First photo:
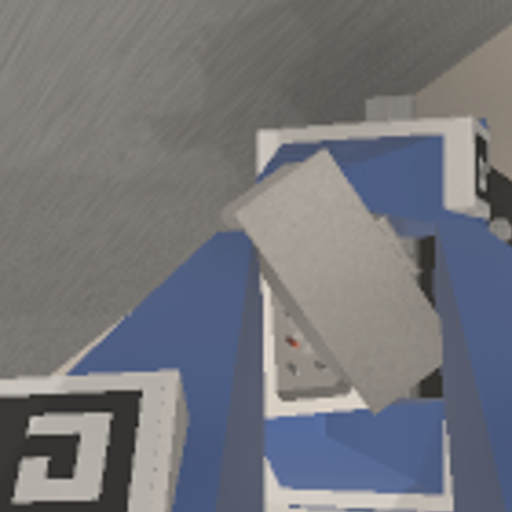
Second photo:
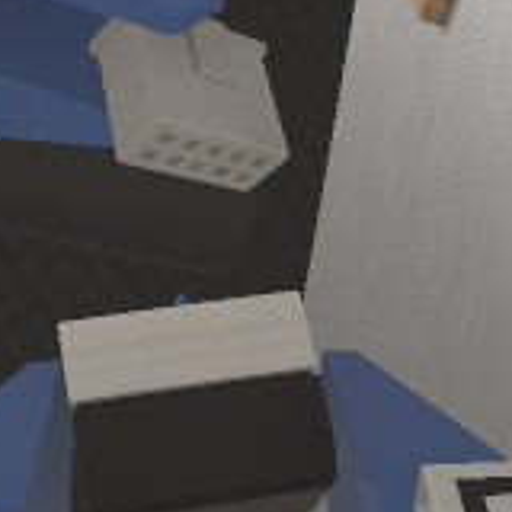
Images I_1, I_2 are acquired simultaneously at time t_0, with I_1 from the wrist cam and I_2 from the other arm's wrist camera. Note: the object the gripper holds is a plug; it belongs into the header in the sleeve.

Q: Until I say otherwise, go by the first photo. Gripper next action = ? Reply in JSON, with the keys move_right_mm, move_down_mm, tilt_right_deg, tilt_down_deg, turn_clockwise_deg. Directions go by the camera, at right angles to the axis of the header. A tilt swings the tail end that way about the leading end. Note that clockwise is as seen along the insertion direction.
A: {"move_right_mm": 5.4, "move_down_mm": 9.3, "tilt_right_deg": 0, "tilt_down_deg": 0, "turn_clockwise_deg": 32}

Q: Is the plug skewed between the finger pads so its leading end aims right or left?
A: left

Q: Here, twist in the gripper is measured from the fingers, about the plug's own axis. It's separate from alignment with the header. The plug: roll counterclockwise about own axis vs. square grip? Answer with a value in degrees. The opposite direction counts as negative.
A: 32
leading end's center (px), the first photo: (310, 267)
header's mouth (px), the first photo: (310, 316)
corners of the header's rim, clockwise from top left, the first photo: (267, 236), (343, 231), (352, 395), (277, 402)
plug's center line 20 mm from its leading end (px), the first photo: (346, 281)
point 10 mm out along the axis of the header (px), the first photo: (323, 325)
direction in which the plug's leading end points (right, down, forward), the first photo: [-0.19, -0.16, 0.97]
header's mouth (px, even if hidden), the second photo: (176, 333)
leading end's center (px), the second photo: (206, 158)
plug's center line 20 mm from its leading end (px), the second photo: (180, 52)
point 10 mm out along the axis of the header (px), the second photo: (162, 263)
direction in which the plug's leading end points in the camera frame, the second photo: [0.18, 0.94, -0.28]
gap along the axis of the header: 28.4 mm
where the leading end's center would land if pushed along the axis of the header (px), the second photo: (246, 338)
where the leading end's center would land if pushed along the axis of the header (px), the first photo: (274, 253)

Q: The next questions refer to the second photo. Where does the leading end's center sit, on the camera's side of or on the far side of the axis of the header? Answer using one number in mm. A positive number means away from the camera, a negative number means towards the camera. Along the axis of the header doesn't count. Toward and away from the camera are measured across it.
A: 6.4

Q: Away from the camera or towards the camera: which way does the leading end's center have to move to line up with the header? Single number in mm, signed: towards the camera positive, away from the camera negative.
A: 6.4
